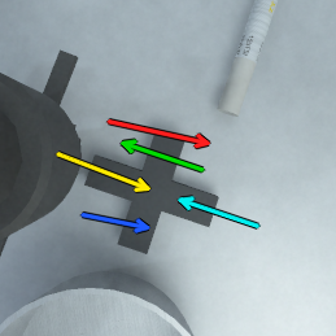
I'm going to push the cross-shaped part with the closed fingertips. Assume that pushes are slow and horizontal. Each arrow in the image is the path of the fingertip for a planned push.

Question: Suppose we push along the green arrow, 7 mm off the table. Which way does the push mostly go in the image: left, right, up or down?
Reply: left

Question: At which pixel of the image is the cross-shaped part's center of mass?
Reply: [151, 190]

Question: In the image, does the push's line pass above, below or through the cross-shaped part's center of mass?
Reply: Above it

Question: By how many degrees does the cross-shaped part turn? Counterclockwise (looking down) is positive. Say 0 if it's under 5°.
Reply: 44
